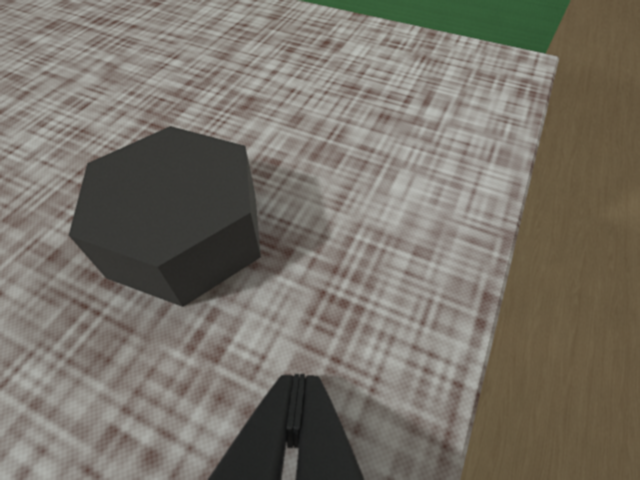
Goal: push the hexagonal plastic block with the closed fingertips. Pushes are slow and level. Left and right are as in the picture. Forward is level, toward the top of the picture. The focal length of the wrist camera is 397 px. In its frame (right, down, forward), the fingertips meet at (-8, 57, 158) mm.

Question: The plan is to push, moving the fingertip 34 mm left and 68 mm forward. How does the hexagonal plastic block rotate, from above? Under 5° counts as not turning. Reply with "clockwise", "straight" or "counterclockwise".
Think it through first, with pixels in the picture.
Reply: The push goes from (299, 382) to (235, 243).
In the picture, it goes mostly up.
The center of mass is at (176, 211). Projected to the push's height, it's at (183, 226).
The push's line passes right of the center of mass.
Pushing up, right of the center of mass, turns it counterclockwise.
Answer: counterclockwise

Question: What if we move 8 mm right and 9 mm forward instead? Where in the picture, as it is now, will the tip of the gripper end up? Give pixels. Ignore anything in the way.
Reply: (320, 360)
